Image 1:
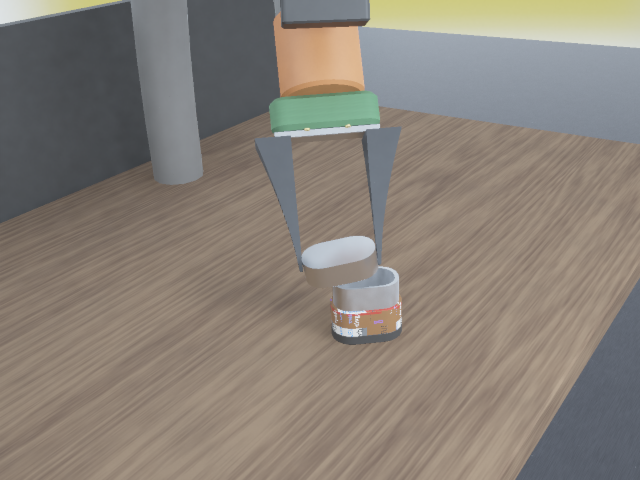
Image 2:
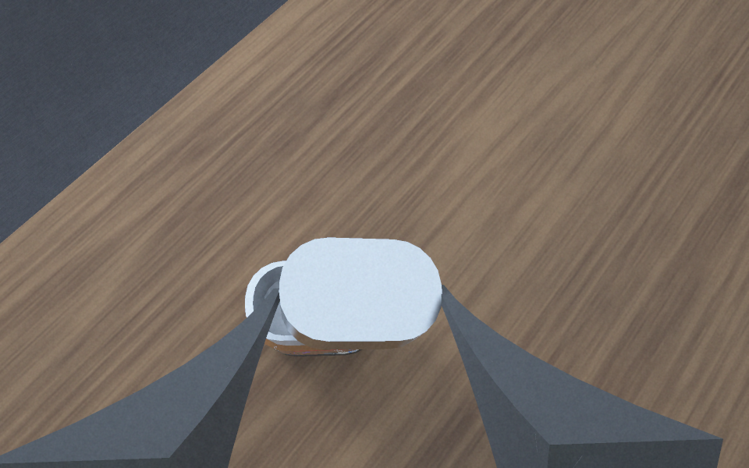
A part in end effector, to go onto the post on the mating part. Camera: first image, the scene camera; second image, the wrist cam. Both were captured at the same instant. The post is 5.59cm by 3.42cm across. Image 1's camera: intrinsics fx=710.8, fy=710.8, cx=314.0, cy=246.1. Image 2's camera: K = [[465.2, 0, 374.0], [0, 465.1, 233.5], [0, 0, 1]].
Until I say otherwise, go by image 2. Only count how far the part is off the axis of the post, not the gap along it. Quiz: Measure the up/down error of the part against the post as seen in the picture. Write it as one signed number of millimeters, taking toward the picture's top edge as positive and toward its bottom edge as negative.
-2 mm

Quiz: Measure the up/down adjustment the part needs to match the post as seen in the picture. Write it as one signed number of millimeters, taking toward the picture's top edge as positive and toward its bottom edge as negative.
+2 mm

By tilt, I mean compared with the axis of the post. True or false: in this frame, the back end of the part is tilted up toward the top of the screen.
True

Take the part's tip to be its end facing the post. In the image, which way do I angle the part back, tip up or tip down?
Tip up

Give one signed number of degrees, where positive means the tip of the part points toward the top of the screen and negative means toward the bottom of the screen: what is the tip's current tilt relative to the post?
-3.8

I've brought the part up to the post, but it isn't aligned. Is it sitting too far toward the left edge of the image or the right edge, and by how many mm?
The right edge, 19 mm

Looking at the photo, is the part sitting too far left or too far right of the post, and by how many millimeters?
Too far right, 19 mm

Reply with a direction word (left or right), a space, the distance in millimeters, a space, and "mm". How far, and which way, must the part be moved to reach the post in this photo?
left 19 mm

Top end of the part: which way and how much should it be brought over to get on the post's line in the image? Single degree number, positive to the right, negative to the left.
-7.8°

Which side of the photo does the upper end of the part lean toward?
The right.
